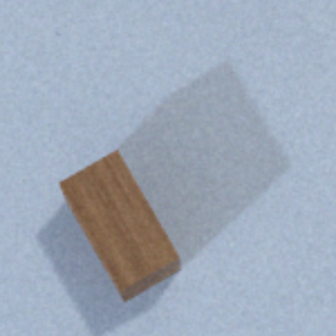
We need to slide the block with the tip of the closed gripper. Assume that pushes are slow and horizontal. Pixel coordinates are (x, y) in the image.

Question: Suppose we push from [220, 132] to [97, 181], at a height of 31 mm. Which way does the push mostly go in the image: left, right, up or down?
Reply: left

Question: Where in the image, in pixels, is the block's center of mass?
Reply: [120, 228]

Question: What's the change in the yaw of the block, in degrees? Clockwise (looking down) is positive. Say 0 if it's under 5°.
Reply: -33
